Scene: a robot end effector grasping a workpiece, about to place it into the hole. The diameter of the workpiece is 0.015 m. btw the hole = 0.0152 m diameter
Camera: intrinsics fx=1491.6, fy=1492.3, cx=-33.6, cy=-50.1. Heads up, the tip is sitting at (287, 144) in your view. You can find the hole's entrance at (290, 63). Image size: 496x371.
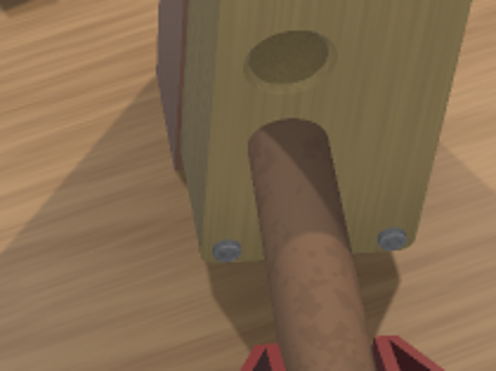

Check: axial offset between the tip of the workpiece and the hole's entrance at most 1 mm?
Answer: No
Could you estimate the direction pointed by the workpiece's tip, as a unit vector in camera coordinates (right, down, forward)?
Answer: [0.02, -0.68, 0.73]
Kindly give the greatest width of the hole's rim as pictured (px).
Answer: 80
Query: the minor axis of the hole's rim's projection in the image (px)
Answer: 52
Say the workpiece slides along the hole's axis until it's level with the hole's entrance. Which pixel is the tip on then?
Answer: (272, 84)
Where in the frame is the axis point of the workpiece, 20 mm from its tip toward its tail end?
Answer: (303, 232)
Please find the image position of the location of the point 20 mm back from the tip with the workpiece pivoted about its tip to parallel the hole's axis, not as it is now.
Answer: (310, 231)
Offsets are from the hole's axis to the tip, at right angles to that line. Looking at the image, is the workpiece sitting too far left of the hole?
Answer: Yes
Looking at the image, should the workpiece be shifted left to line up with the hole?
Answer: No
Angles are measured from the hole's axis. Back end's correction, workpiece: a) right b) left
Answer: a
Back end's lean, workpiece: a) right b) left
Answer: b
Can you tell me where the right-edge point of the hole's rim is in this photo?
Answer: (329, 53)
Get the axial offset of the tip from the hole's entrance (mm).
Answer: 15.0
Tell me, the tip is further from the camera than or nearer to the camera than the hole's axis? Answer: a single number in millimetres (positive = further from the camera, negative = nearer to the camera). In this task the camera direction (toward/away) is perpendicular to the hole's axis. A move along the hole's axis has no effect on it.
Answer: 4.9
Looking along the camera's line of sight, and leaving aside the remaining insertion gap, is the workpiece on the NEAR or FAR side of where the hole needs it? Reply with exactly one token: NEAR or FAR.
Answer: FAR
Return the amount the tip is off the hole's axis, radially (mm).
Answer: 6.6
